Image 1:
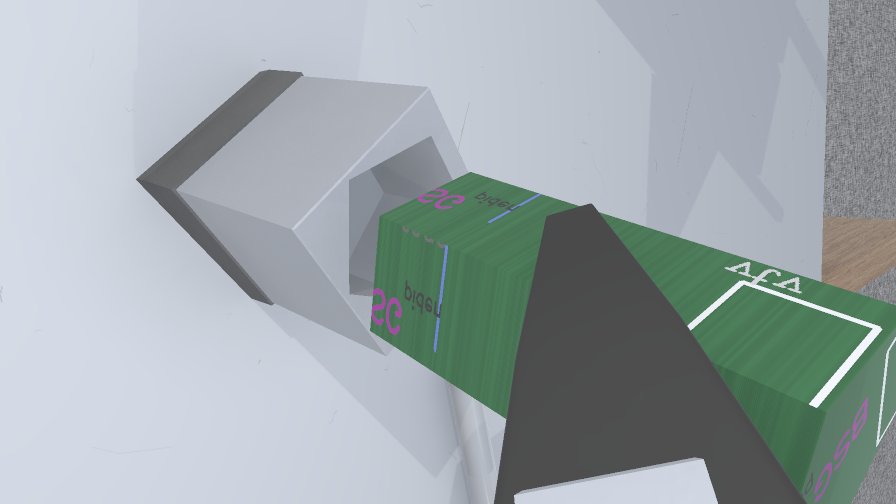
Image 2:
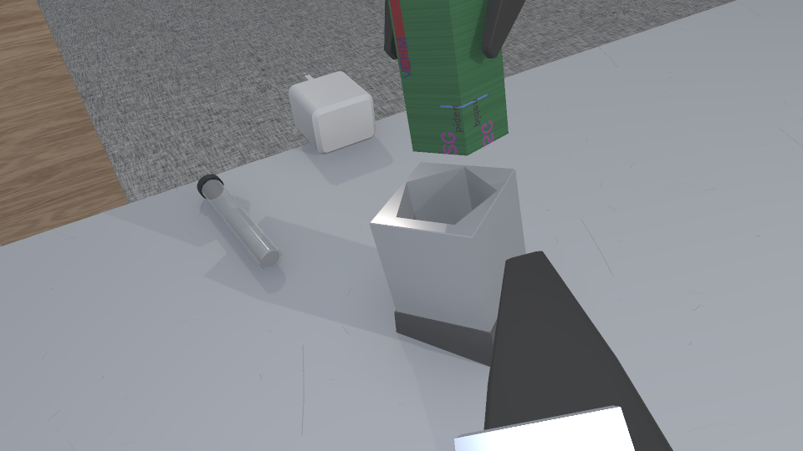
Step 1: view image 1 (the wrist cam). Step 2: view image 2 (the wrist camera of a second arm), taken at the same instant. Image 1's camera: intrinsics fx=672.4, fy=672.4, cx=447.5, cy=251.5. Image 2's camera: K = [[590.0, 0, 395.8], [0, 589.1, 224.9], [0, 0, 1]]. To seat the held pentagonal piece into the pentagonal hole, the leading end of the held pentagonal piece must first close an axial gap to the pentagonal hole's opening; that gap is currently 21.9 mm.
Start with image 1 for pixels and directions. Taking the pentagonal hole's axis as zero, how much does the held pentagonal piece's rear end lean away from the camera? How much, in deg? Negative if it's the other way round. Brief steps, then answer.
If it were straight, the held pentagonal piece would be seen about 49° from end-on
It's seen about 46° from end-on
Its rear end leans 49 - 46 = 3° toward the camera, so its tip points away from the camera
Final answer: -3

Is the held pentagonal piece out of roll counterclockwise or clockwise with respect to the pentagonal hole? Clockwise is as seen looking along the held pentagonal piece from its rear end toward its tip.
clockwise

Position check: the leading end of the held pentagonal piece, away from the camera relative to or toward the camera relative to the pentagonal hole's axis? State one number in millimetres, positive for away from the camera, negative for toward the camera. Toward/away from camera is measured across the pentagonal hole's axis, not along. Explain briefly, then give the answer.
Image 1: tip at (438, 263), pentagonal hole at (408, 226)
Image 2: tip at (458, 136), pentagonal hole at (443, 195)
Let g be the gap along the axis, d the offset away from image 1's camera, and s the offset downward in image 1
s ≈ 6.1 mm
In image 1 it looks 8.1 mm out along the axis: 0.72 g + 0.7 d - 0.02 s = 8.1
In image 2 it looks 10.6 mm across the axis (right is positive): -1.0 d - 0.03 s = 10.6
Solving: g = 21.9 mm, d = -10.8 mm
Final answer: -10.8

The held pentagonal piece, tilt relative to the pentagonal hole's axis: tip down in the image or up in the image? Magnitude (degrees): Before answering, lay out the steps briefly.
Tip at (438, 263)
50 mm back along its center line: (644, 361)
If it were straight, that would be at (661, 334)
The difference has a component of 29.5 px down in the image
At about 6.26 px/mm, that's 29.5 / 6.26 = 4.7 mm
Its rear end leans asin(4.7 / 50) = 5° that way, so its tip points up in the image
Final answer: up, 5 degrees
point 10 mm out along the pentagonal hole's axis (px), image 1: (437, 234)
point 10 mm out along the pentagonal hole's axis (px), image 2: (439, 175)
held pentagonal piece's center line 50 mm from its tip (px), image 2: (442, 9)
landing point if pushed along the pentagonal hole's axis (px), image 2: (466, 182)
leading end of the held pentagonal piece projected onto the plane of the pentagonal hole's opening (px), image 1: (369, 241)
